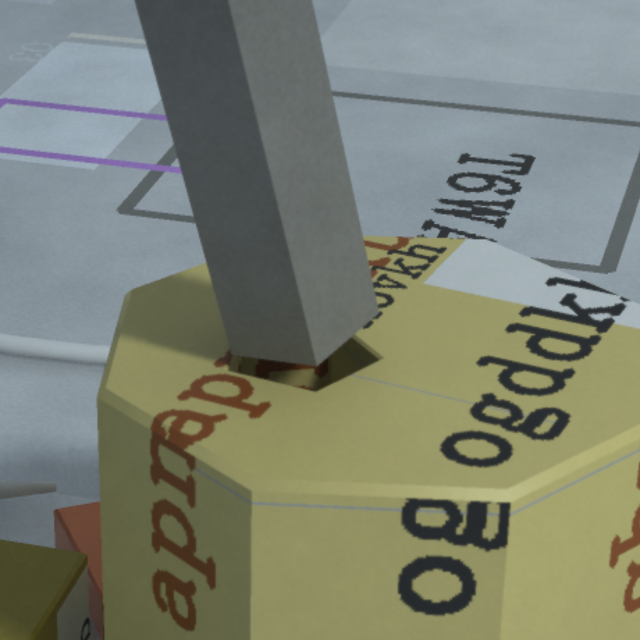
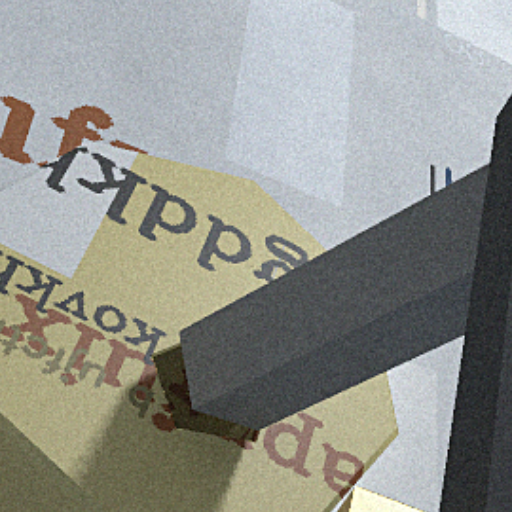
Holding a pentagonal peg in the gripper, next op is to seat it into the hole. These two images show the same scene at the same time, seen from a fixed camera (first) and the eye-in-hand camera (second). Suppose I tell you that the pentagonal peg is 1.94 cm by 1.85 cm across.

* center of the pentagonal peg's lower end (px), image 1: x=300, y=319
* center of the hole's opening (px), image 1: x=299, y=351
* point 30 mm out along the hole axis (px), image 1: x=303, y=134
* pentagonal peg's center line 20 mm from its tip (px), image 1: x=269, y=192
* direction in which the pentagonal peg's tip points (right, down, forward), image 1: [0.24, 0.76, 0.60]
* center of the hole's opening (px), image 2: x=215, y=386
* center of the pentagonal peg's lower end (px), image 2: x=230, y=369
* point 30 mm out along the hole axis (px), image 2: x=311, y=273
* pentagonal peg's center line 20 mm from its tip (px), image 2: x=319, y=324
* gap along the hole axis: 4.7 mm
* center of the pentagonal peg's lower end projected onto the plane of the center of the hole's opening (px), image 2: x=216, y=386
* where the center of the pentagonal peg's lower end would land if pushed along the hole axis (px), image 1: x=299, y=352

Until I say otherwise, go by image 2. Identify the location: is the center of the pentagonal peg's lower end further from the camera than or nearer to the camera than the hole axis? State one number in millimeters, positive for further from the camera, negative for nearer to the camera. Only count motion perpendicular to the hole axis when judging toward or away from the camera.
0.1

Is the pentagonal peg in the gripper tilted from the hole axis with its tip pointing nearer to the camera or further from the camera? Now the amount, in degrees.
2° further

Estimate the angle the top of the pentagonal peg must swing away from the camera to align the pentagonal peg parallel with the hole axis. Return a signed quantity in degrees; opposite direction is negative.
2

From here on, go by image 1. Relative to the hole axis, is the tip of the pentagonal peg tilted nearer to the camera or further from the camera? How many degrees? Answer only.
11° further

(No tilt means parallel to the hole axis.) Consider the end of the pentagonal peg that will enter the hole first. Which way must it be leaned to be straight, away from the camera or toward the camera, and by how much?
Toward the camera, 11°
